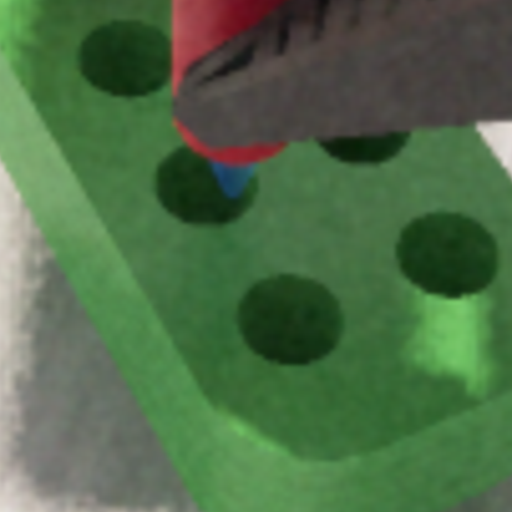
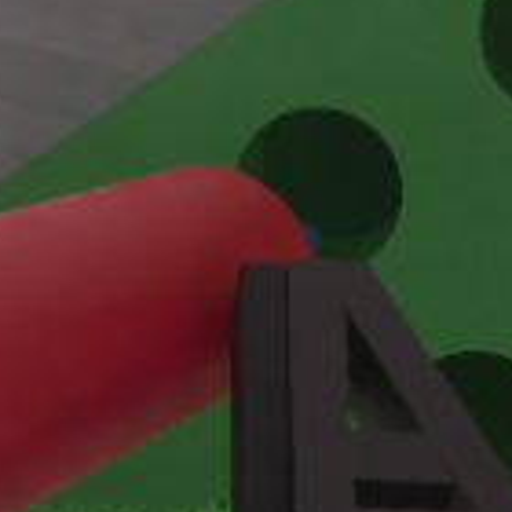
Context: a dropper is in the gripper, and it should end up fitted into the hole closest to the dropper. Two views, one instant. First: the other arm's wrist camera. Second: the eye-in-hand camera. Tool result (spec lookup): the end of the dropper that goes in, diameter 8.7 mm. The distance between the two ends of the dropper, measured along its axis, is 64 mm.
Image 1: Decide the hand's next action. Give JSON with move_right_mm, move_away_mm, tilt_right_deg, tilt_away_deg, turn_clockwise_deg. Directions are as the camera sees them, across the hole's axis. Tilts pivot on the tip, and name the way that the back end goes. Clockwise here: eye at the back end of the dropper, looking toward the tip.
{"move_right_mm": -2.7, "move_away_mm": 0.7, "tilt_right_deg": 1, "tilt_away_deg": 12, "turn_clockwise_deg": 0}
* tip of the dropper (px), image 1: (232, 190)
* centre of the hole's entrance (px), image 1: (206, 183)
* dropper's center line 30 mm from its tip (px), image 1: (241, 48)
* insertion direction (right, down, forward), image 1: [-0.09, 0.58, 0.81]
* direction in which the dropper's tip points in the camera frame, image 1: [-0.05, 0.41, 0.91]
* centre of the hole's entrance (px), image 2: (316, 193)
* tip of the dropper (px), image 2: (305, 238)
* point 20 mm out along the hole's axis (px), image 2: (284, 237)
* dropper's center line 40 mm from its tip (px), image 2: (53, 339)
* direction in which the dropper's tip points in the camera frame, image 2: [0.35, -0.21, 0.91]
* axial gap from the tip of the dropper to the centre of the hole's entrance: 0.03 cm
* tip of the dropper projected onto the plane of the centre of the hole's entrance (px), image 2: (306, 237)
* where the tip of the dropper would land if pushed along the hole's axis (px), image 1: (232, 192)
